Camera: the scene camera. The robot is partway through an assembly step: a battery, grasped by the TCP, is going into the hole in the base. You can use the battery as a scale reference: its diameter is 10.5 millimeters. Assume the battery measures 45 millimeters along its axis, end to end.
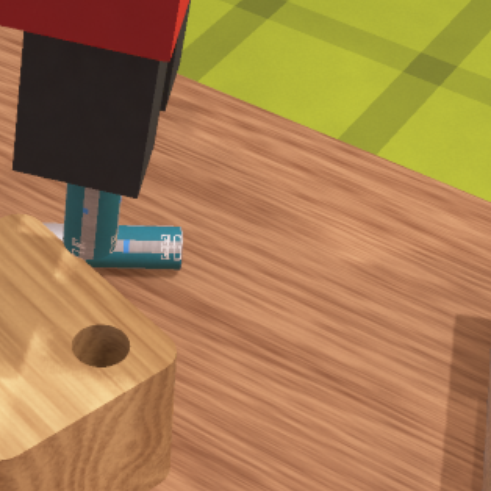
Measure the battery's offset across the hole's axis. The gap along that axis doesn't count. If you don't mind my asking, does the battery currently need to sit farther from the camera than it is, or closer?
closer
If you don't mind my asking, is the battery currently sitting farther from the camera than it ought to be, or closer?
farther
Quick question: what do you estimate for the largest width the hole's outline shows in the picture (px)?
59
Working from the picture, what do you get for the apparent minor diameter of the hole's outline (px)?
43
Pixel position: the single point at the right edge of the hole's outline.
(130, 345)
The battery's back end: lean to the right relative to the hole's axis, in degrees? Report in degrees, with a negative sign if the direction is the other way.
4
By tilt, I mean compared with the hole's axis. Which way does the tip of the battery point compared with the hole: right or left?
Left
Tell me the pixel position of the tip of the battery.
(89, 241)
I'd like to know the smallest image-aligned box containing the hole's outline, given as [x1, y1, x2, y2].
[71, 324, 130, 367]
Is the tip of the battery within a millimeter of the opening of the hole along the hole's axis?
no
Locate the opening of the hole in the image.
(100, 345)
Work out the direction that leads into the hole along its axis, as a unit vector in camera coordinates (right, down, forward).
[0.00, 0.75, 0.66]
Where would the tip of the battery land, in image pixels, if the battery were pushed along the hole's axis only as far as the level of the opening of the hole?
(89, 305)
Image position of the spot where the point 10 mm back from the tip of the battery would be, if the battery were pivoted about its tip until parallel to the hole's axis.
(89, 203)
